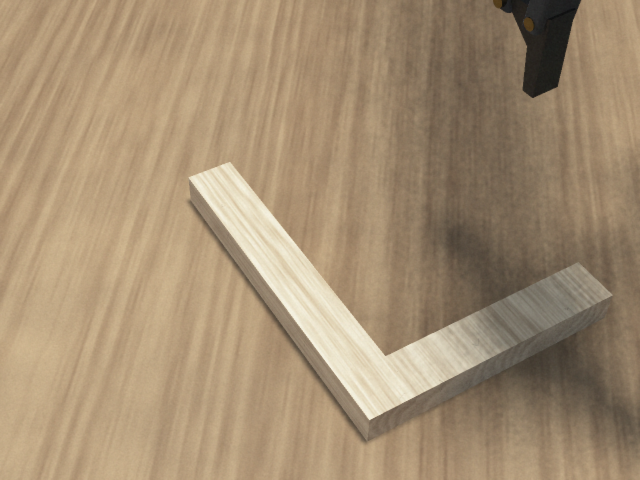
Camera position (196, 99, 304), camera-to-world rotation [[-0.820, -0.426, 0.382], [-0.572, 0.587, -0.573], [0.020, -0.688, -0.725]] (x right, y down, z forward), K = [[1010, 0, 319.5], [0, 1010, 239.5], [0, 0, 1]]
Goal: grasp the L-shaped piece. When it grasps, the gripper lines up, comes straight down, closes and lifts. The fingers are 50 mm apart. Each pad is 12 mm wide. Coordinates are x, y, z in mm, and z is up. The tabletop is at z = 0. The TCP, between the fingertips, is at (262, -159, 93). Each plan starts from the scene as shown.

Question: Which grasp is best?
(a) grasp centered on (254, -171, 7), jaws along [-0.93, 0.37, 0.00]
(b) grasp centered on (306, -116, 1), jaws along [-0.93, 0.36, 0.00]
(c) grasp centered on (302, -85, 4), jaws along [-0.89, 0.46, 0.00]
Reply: (a)

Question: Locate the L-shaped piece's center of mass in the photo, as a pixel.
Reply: (372, 306)

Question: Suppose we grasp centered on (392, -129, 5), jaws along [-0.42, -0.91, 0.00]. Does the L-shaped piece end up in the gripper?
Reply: Yes

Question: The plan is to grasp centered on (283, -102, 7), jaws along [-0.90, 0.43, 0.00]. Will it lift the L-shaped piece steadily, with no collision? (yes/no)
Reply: yes

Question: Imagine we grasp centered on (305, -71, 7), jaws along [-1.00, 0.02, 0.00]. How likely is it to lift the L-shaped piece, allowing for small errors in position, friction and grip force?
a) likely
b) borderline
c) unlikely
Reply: c

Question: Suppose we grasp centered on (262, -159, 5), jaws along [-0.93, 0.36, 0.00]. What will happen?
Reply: It's held firmly, and lifts cleanly.
